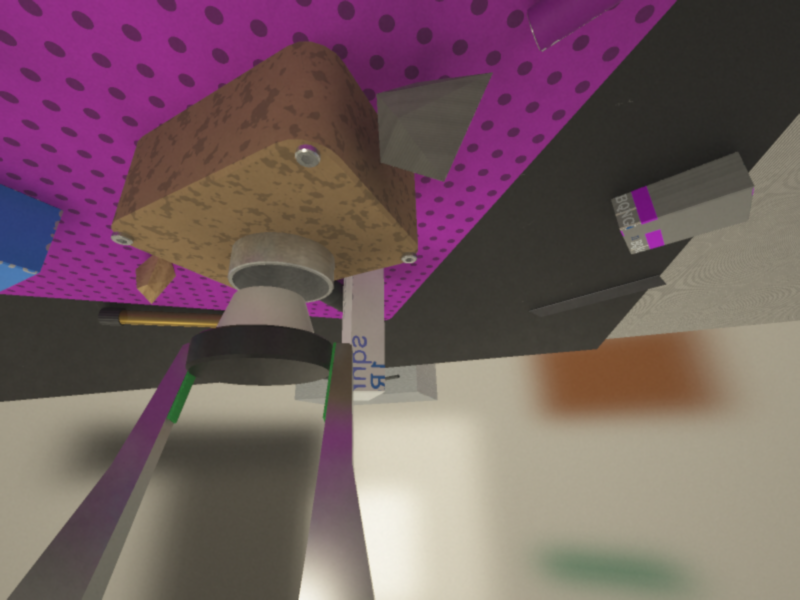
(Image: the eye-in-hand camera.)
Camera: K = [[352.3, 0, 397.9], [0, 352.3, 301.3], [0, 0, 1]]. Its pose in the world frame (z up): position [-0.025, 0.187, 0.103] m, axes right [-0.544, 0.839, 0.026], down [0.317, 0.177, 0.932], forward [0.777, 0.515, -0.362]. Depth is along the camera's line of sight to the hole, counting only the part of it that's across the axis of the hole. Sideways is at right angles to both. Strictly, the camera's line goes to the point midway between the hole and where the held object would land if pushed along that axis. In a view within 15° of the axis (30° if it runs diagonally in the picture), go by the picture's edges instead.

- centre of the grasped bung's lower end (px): (270, 300)
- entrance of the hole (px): (282, 285)
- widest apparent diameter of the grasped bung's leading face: 72 px
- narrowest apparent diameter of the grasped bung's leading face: 26 px
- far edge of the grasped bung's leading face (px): (269, 312)
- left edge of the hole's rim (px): (232, 280)
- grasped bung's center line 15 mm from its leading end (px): (266, 339)
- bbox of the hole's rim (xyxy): [232, 264, 329, 302]
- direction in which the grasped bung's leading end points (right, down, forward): [-0.05, -0.92, 0.39]
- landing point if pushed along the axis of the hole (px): (271, 288)
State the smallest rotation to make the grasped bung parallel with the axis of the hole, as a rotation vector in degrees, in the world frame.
[0, 2, 0]
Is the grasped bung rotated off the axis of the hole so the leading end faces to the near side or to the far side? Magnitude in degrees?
2 deg to the far side
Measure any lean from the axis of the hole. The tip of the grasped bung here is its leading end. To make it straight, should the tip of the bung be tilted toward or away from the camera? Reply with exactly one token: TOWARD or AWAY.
TOWARD
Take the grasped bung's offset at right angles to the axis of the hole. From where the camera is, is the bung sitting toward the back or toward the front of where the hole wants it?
back
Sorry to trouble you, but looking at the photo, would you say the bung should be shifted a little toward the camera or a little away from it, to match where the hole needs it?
toward
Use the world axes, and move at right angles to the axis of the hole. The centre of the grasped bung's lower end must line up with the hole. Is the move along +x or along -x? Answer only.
-x
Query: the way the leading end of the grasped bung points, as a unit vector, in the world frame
[0.04, -0.01, -1.00]
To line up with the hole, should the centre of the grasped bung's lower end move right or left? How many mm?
3.7 mm right
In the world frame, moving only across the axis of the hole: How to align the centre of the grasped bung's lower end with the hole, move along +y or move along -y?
+y
